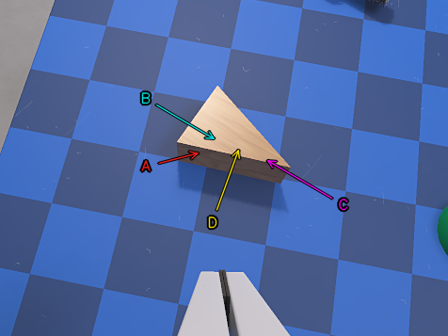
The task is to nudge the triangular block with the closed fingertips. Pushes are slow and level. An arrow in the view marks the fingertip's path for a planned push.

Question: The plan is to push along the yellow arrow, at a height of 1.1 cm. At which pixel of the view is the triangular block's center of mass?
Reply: (225, 141)

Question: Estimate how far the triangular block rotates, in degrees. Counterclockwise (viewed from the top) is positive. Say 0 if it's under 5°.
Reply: 25
